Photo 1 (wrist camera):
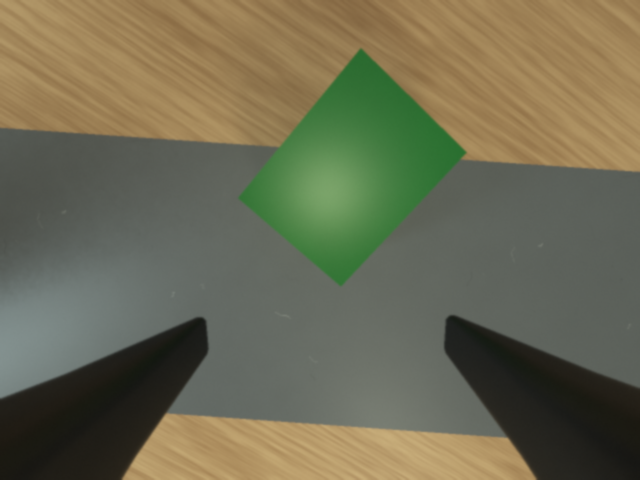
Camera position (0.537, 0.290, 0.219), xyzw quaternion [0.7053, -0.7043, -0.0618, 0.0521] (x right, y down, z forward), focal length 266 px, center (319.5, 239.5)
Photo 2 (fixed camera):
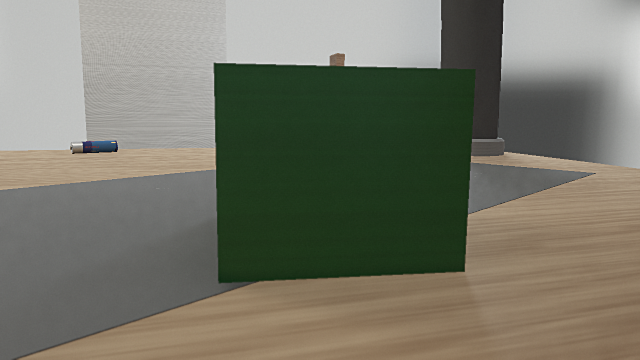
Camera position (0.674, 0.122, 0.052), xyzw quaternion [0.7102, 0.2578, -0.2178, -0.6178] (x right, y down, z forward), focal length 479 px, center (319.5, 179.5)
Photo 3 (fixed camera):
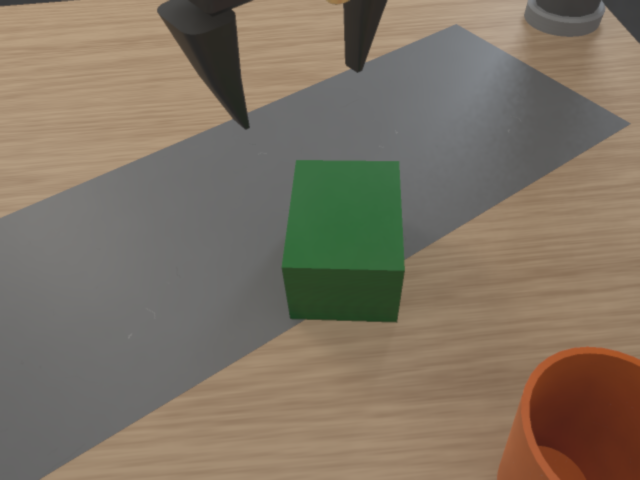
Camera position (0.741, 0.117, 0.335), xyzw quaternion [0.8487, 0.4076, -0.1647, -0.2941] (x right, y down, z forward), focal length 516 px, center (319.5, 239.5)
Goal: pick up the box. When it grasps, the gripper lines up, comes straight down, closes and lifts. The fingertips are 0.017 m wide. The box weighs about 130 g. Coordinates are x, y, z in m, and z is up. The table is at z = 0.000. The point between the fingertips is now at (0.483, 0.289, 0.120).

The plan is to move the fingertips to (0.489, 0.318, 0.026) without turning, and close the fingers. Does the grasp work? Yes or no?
No

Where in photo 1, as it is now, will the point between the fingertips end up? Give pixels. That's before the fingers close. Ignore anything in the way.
(285, 262)

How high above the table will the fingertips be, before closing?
0.026 m

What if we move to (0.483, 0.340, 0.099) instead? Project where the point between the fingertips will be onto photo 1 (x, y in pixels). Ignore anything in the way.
(218, 311)
